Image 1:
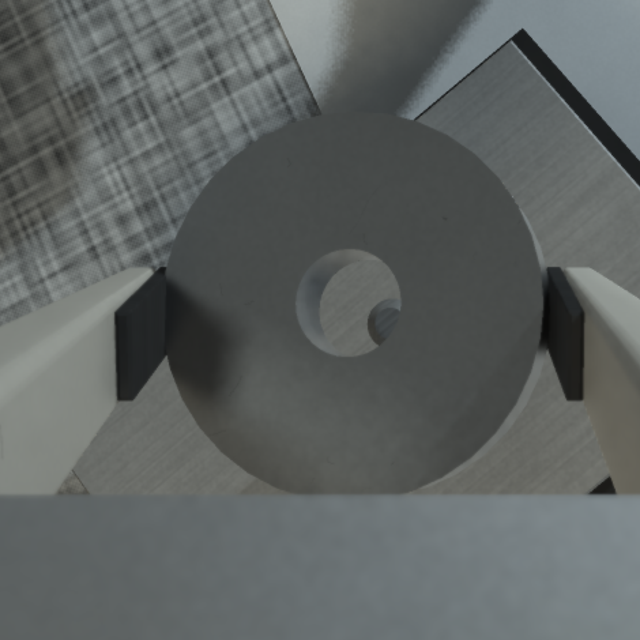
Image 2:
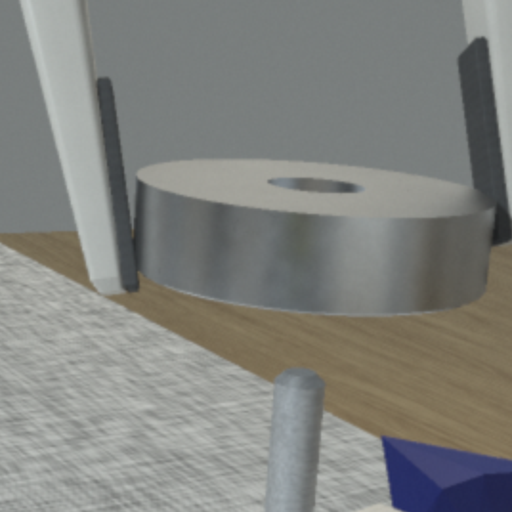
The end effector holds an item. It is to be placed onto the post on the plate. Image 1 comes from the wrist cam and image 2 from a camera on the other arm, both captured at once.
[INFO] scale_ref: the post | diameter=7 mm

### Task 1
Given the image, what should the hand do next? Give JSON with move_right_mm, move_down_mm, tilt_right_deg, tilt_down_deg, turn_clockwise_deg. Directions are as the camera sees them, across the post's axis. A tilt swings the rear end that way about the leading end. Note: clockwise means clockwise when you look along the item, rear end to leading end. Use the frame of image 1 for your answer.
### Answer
{"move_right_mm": 0.0, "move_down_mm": 0.8, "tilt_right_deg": 0, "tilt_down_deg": 0, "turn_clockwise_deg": 0}
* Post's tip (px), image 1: [390, 323]
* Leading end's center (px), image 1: [368, 310]
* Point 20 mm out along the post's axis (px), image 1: [358, 312]
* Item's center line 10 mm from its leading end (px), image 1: [351, 303]
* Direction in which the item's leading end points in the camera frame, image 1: [0.17, 0.16, 0.97]
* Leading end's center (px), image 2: [309, 272]
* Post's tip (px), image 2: [300, 372]
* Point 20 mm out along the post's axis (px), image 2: [312, 226]
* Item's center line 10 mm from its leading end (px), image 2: [315, 197]
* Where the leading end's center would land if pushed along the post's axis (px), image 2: [301, 373]
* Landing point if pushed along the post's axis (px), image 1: [390, 317]
